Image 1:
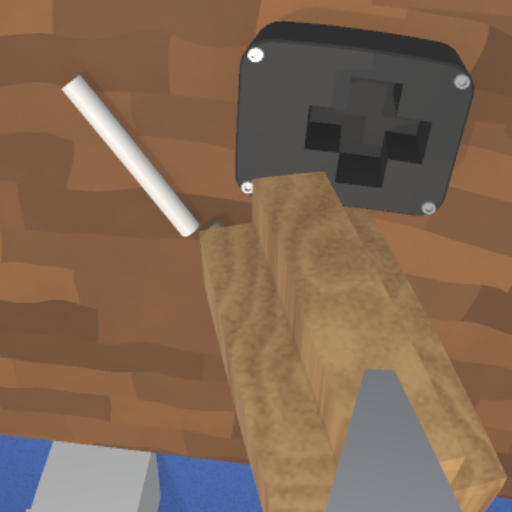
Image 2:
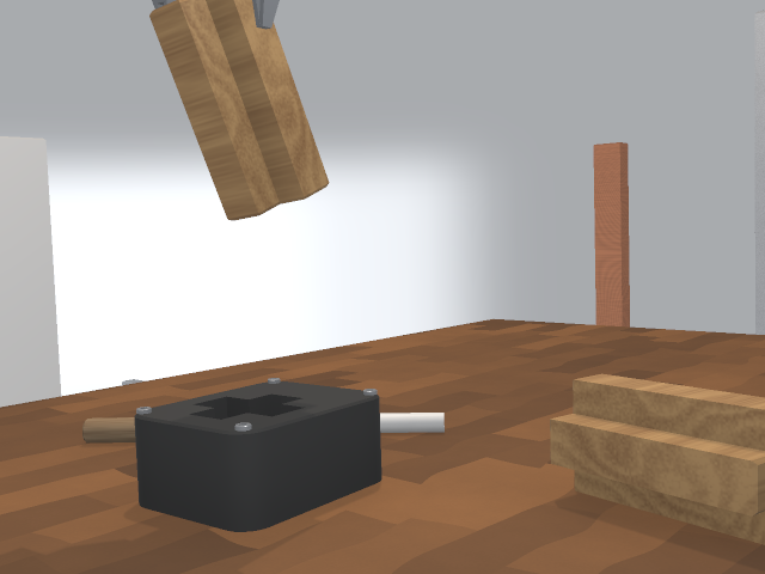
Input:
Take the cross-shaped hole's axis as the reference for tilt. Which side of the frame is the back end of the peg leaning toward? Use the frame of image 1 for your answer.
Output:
Right
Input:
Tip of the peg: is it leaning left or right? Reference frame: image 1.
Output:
Left.
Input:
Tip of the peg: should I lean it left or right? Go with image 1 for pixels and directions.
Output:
Right.
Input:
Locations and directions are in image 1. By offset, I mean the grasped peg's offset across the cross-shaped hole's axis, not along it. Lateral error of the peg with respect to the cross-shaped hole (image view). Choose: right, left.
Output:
Left
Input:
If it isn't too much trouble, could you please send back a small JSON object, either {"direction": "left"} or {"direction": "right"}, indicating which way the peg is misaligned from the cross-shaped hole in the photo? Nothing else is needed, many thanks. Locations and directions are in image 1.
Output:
{"direction": "left"}
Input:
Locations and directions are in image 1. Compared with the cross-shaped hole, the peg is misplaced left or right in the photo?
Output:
Left
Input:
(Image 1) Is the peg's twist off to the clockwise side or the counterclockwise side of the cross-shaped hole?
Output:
counterclockwise
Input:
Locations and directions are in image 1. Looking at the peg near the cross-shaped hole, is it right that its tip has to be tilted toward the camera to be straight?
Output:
No
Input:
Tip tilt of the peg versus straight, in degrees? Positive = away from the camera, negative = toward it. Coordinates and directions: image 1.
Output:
-7°
